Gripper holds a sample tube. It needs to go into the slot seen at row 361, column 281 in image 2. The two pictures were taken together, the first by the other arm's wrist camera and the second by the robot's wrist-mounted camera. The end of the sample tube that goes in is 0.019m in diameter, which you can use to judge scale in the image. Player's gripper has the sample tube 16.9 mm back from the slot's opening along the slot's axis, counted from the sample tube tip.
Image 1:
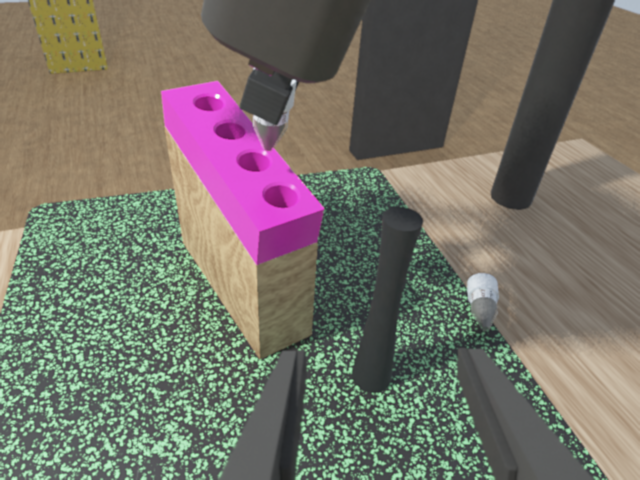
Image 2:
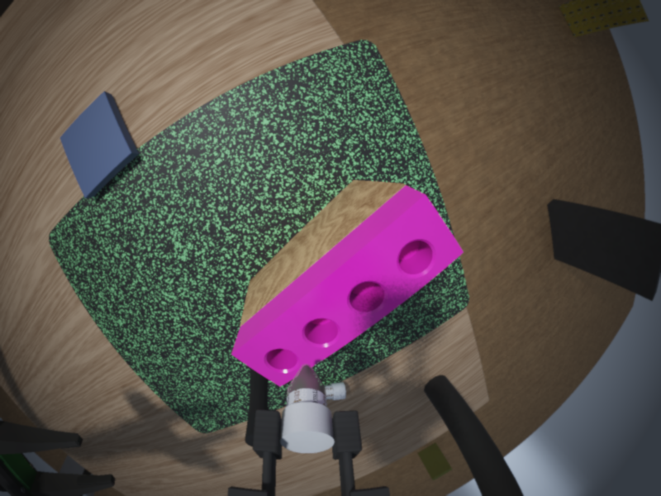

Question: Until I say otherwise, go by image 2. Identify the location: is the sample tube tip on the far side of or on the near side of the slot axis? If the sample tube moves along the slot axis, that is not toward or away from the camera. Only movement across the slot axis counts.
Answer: near side
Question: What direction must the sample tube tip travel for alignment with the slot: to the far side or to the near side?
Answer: far side
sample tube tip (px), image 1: [268, 150]
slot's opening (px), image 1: [281, 194]
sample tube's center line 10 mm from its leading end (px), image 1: [269, 135]
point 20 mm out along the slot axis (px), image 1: [284, 167]
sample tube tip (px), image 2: [306, 366]
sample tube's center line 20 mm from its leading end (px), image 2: [306, 395]
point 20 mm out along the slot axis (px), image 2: [279, 385]
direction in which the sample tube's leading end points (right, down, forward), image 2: [-0.07, -0.37, 0.93]
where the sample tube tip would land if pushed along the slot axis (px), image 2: [306, 346]
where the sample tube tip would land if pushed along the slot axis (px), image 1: [266, 172]
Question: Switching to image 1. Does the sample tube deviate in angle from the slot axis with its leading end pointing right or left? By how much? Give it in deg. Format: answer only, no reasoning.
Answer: 0°
